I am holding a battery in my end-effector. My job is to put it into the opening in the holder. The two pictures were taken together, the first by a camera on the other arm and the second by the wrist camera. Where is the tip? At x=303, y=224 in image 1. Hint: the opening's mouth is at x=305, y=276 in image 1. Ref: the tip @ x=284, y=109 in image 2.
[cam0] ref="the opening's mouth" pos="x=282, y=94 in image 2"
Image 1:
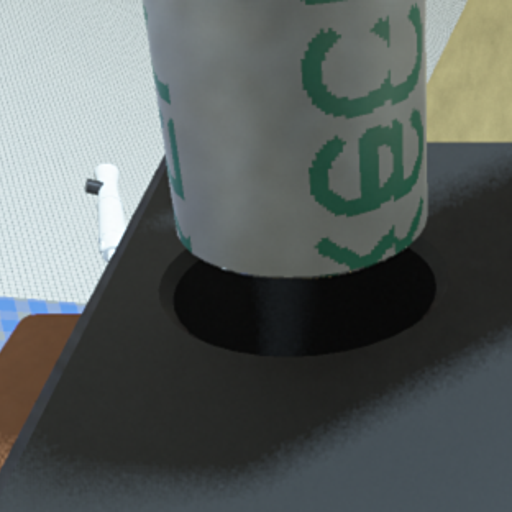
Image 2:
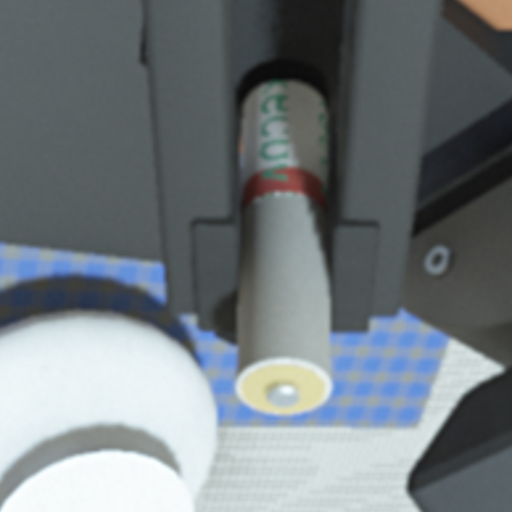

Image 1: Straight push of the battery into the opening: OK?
Yes. It's lined up and straight, so push it straight in.
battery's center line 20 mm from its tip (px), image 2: x=284, y=226
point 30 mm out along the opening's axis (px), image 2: x=281, y=273
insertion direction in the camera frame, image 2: [0.02, -0.80, 0.60]
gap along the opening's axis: 3 mm
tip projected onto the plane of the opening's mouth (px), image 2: x=284, y=94
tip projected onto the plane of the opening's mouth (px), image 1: x=308, y=279
